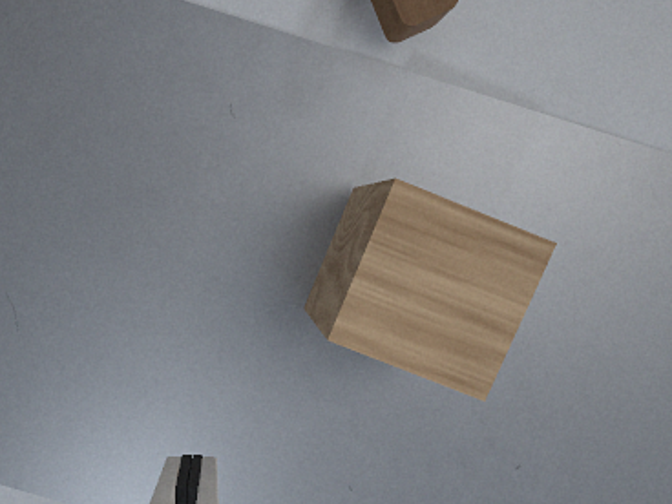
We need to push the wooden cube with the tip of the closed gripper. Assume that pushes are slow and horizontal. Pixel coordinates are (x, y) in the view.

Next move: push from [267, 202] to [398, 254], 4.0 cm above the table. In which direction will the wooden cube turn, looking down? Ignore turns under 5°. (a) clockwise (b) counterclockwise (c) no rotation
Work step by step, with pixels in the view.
In the view, it goes mostly right.
The center of mass is at [410, 280]. Projected to the push's height, it's at [418, 283].
The push's line passes above the center of mass.
Pushing right, above the center of mass, turns it clockwise.
Answer: a
